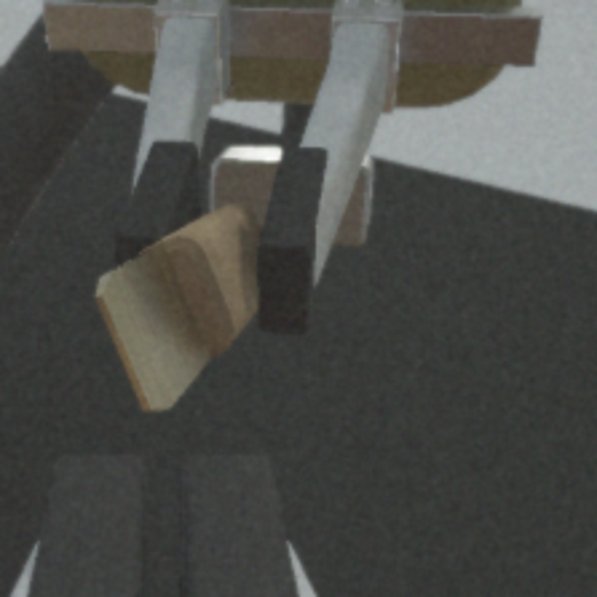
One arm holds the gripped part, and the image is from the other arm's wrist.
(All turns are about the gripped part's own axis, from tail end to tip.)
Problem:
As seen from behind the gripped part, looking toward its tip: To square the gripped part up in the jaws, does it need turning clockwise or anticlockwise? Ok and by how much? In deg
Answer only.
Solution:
26° anticlockwise
